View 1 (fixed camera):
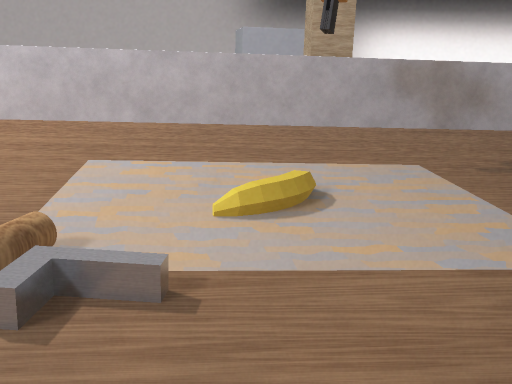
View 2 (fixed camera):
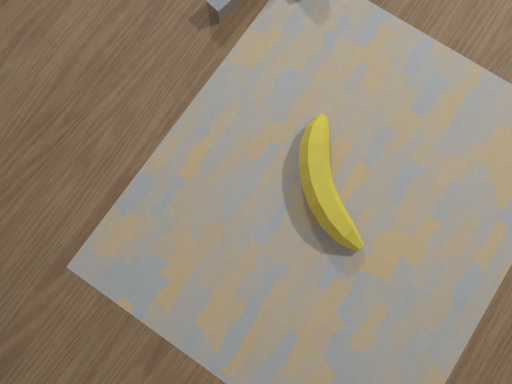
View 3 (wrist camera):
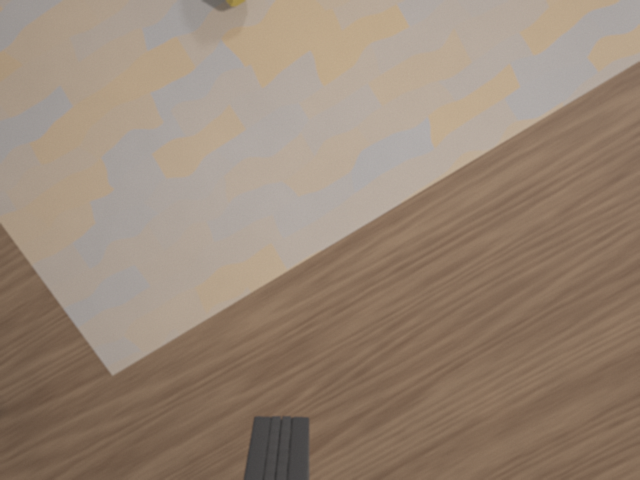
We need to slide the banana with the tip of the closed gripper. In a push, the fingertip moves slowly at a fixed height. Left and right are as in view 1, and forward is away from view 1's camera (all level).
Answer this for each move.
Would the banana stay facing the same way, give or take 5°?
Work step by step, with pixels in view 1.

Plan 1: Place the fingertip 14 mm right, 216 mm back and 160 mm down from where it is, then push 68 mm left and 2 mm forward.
Center of mass: [279, 191]
Path: [355, 189] to [289, 186]
Looking along the push, its line passes 14 mm right of the center of mass.
Pushing on the right turns it counterclockwise.
Answer: No.
